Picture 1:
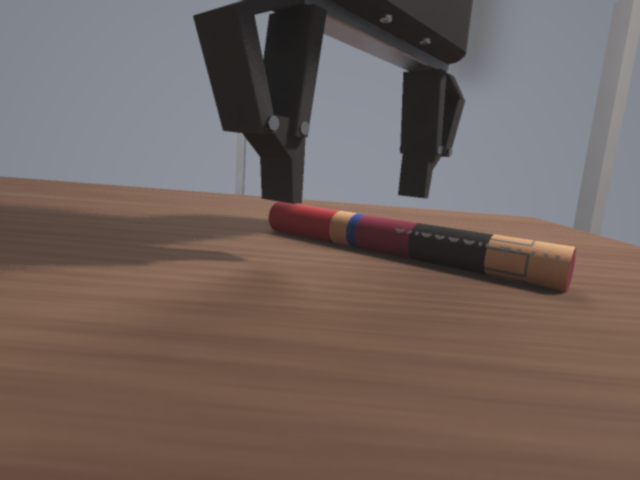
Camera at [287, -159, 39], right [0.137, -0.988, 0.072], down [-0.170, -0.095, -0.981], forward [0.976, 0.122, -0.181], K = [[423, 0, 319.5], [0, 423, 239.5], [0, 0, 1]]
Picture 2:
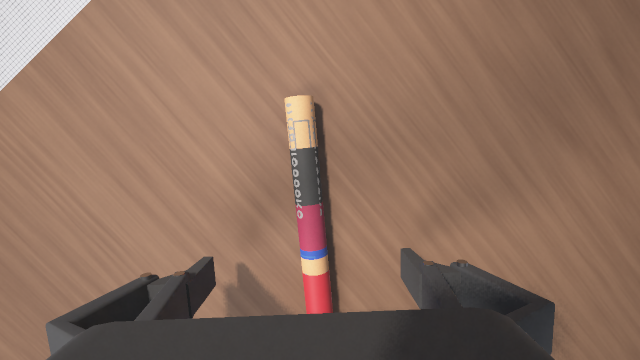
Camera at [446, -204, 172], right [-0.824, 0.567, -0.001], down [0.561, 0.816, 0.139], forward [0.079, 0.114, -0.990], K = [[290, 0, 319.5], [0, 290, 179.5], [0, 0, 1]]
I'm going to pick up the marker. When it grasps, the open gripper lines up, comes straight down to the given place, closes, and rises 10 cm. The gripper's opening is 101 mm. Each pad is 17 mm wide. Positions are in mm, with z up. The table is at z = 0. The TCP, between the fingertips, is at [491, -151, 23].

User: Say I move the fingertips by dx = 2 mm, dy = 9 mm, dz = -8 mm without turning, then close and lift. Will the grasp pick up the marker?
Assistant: No

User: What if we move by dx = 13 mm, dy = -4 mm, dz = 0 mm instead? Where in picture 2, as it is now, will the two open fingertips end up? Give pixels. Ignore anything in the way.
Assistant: [191, 278] and [376, 271]
